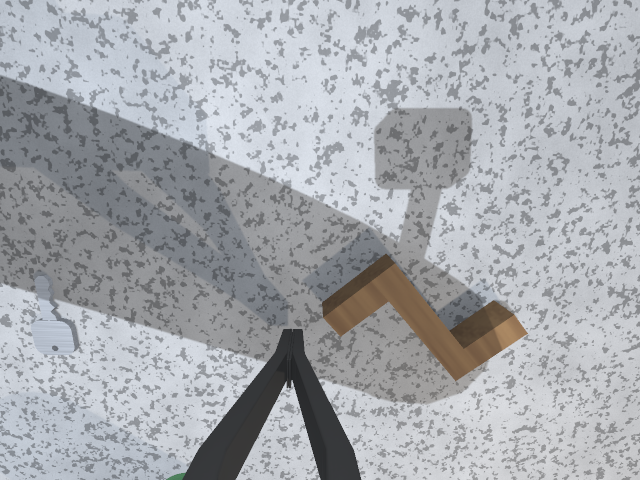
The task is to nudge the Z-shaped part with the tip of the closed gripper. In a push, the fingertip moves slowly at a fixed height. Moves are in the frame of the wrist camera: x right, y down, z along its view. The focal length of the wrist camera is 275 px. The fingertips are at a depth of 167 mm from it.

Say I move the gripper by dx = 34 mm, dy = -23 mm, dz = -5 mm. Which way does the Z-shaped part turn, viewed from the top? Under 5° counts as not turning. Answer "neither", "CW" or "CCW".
CW
